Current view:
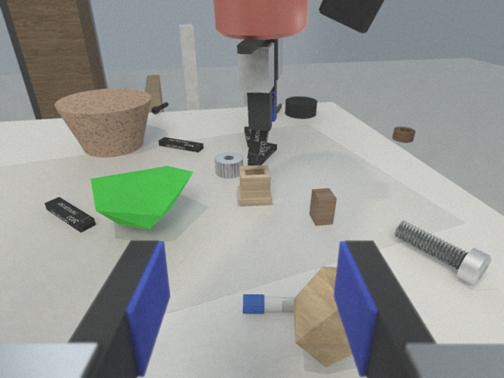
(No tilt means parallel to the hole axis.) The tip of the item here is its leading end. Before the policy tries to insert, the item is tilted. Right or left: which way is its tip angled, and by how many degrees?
Left, 7 degrees
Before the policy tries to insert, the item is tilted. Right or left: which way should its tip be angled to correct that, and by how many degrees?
Right, 7 degrees
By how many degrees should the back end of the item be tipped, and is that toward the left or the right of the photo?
7°, toward the left.
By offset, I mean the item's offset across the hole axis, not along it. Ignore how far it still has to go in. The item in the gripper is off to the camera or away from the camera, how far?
To the camera, 4.8 mm.
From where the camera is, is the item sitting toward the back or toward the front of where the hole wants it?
front
